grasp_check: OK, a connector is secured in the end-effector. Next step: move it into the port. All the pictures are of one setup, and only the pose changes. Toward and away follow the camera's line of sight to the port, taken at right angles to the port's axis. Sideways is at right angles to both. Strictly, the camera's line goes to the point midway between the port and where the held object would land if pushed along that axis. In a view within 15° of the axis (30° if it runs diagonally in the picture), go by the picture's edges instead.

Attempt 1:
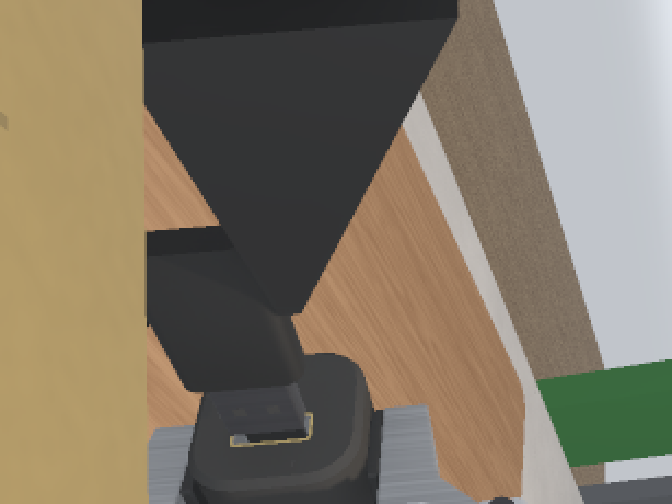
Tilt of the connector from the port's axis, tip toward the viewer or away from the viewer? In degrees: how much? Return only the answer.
0 degrees
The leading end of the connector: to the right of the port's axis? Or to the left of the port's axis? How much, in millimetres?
0.0 mm
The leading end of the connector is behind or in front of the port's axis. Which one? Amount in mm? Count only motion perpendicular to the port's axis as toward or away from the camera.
0.0 mm
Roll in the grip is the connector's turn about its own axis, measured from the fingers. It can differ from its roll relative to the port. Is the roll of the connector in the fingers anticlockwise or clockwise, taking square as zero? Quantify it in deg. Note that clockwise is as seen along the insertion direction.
0 degrees

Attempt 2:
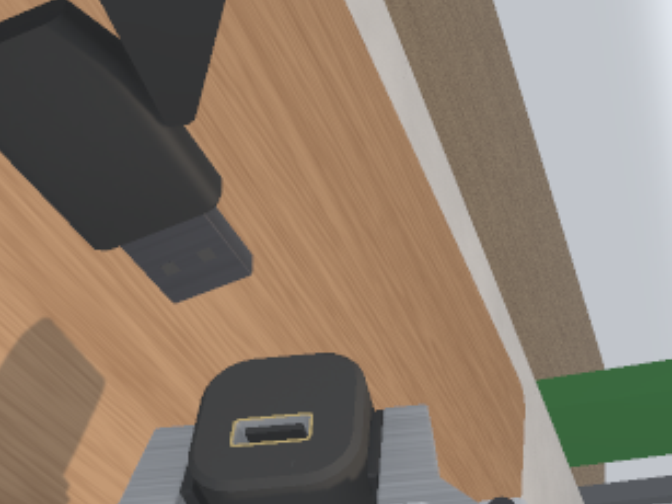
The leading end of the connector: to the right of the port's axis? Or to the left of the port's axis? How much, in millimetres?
1.2 mm right
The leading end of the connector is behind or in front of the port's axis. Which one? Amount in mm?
1.1 mm behind
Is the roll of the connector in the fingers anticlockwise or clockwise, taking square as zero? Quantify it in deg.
0 degrees

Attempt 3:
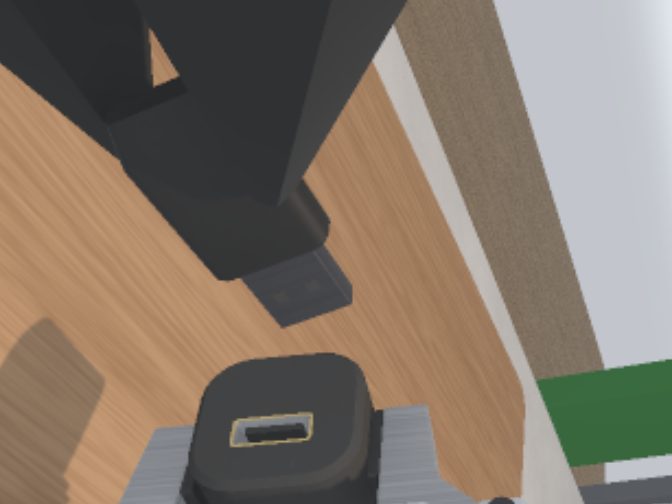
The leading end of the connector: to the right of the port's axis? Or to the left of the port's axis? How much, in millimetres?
13.5 mm right
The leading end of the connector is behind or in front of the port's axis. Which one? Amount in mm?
2.5 mm behind
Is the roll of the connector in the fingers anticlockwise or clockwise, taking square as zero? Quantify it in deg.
30 degrees anticlockwise

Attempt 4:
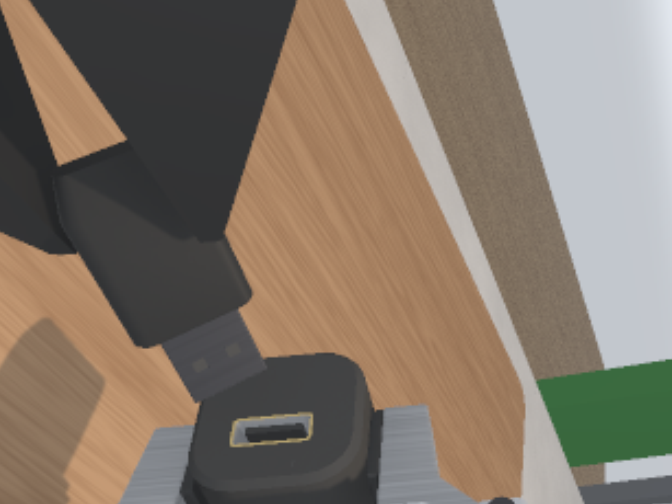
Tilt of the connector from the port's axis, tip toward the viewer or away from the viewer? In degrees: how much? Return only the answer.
14 degrees toward
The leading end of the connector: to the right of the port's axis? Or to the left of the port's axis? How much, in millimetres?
2.8 mm left
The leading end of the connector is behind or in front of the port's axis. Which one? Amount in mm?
3.5 mm behind
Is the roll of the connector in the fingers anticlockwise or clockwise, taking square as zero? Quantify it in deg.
28 degrees anticlockwise

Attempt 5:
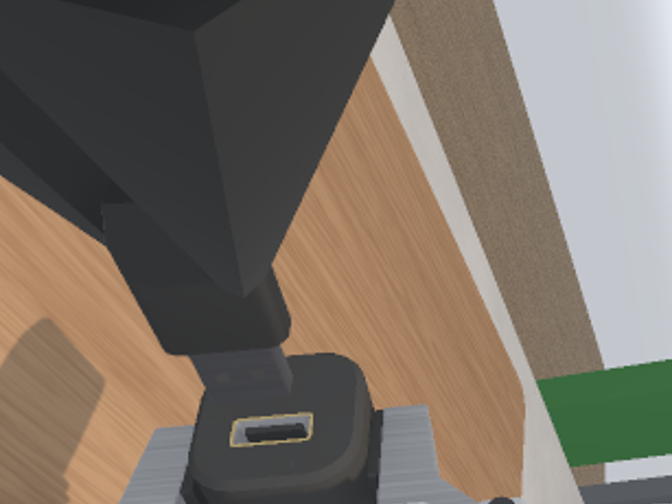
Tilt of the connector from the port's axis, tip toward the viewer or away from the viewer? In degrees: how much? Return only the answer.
0 degrees
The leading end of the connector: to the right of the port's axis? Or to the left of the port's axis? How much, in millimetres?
0.0 mm
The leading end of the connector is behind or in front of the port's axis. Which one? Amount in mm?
0.1 mm in front
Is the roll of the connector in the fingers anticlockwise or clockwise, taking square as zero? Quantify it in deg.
31 degrees anticlockwise

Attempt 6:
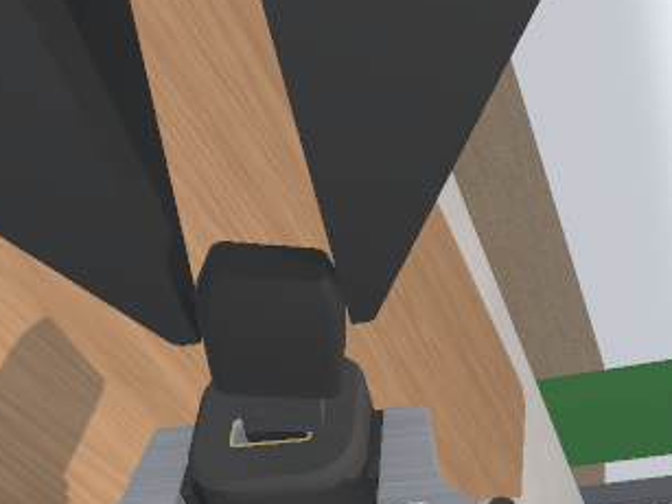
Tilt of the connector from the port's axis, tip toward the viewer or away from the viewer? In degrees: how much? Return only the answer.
14 degrees away
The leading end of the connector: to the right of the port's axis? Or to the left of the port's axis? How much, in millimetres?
2.4 mm right
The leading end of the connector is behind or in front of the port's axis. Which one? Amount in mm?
4.8 mm in front
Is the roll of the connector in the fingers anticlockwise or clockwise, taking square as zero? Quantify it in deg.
5 degrees clockwise

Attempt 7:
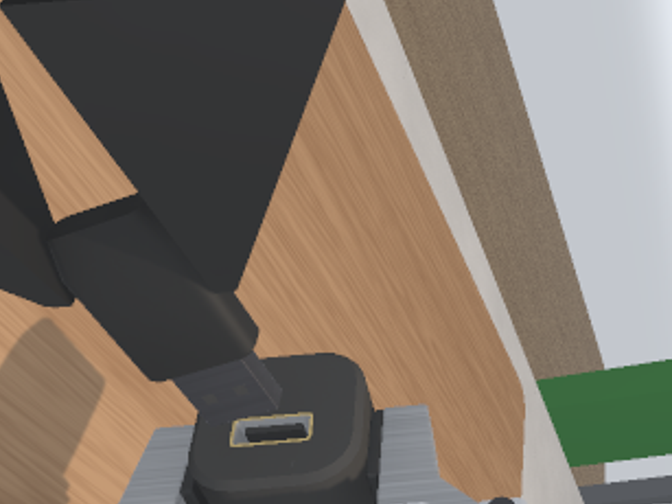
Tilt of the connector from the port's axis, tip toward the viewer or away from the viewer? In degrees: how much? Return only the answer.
11 degrees toward
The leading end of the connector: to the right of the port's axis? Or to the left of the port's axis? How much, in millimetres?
2.1 mm left
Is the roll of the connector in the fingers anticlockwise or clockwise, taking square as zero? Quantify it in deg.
1 degree clockwise

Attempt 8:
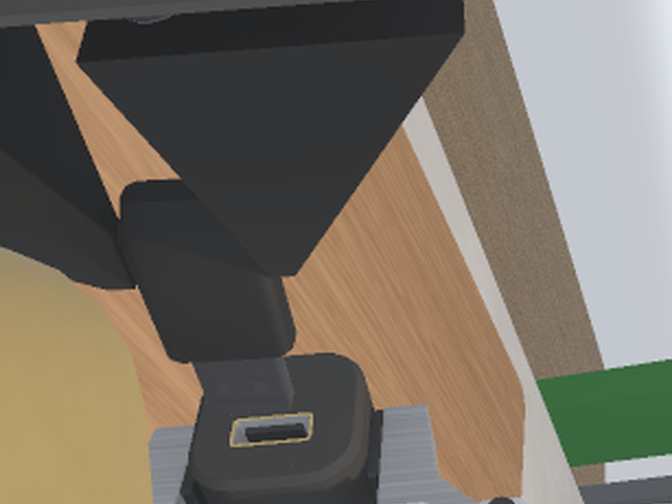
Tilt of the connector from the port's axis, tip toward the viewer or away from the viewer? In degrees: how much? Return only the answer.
4 degrees toward
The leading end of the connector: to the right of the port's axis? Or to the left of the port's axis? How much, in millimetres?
0.8 mm left
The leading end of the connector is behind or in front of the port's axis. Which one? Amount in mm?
1.4 mm in front
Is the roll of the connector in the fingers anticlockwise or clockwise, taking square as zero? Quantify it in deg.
0 degrees
